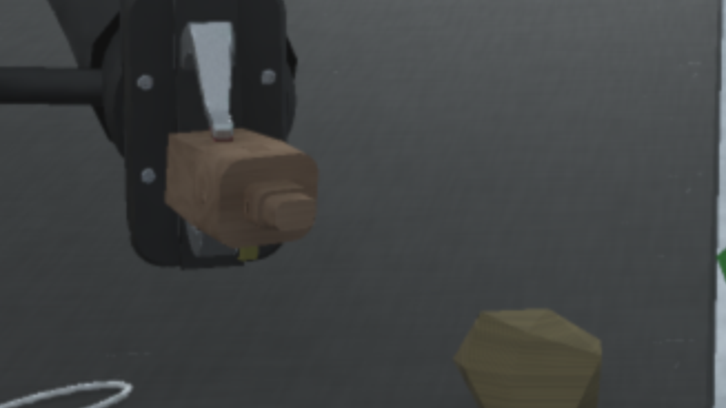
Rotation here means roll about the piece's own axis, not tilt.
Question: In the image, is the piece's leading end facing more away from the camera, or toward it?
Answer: toward
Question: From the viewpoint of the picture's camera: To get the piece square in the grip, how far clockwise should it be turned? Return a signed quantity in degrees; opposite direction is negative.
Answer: -4.6
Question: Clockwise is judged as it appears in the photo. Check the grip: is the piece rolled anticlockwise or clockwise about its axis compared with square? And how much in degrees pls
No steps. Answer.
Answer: clockwise, 4.6°
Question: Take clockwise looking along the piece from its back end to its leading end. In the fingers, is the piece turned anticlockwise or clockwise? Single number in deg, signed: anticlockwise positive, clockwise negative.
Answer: 4.6
